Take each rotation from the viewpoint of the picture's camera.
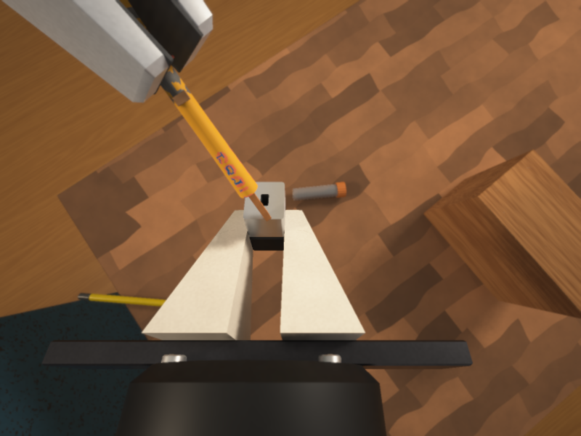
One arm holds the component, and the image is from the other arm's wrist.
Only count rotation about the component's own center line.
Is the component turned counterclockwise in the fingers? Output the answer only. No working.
No
